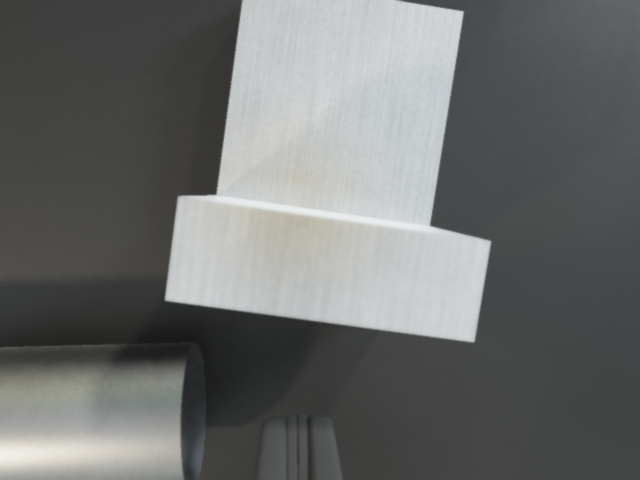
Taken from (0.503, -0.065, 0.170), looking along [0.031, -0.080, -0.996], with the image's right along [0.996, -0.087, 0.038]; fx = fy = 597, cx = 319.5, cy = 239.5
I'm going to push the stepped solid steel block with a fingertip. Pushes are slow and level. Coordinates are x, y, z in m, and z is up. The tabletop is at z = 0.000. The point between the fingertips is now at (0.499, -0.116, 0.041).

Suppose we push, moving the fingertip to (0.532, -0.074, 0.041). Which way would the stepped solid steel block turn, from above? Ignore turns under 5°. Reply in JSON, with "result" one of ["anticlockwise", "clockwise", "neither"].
{"result": "anticlockwise"}

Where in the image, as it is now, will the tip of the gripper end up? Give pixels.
(430, 223)

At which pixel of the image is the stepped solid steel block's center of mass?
(328, 183)

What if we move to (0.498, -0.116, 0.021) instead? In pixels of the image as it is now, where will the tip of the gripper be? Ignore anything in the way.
(295, 395)

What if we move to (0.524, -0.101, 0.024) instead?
(391, 333)
